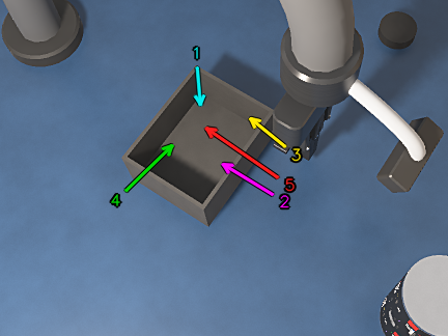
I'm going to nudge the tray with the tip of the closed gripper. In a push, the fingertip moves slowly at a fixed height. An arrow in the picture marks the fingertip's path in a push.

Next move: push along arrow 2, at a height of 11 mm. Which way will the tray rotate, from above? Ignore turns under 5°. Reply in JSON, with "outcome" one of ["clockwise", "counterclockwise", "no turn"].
{"outcome": "no turn"}
